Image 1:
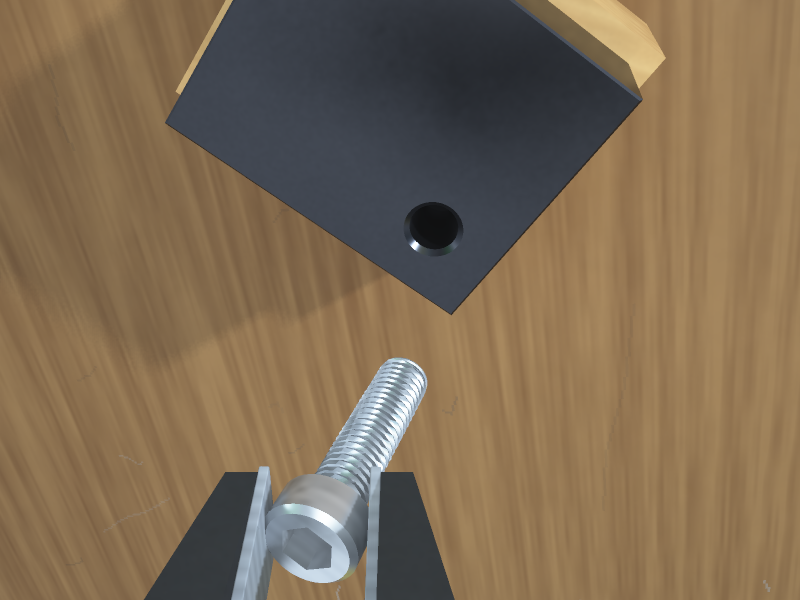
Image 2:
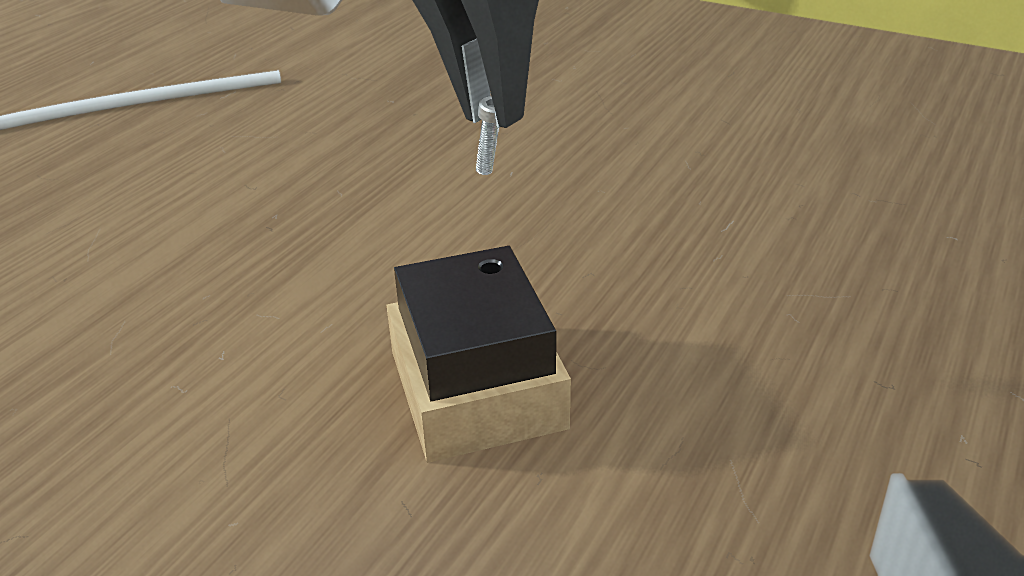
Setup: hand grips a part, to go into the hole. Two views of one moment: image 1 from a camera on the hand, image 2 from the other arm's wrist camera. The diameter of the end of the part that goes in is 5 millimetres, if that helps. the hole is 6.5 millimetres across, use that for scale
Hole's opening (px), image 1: x=433, y=229
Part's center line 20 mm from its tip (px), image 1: x=321, y=522
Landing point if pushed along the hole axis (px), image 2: x=488, y=266
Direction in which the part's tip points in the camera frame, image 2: [-0.13, 0.72, 0.69]
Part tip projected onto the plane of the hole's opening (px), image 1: x=436, y=225
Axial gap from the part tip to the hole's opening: 3.44 cm
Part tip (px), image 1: x=403, y=377
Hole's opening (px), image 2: x=490, y=266
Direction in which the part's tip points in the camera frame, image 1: [0.32, -0.48, 0.82]
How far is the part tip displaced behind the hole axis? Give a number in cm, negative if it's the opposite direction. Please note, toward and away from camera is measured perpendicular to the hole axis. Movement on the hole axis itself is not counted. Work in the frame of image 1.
-0.07
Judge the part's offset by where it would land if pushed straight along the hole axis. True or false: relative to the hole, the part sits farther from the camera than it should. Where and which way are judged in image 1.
False
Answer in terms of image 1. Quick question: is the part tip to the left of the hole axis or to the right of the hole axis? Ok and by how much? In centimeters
Right, 0.03 cm
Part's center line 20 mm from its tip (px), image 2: x=492, y=112
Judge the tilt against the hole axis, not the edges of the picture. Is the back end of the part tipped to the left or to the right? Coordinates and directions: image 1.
left
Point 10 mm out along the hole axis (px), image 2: x=489, y=239
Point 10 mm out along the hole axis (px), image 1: x=425, y=265
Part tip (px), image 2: x=484, y=170
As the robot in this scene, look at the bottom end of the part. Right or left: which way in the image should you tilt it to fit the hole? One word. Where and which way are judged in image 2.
right
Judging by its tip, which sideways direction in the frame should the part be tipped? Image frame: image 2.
Right
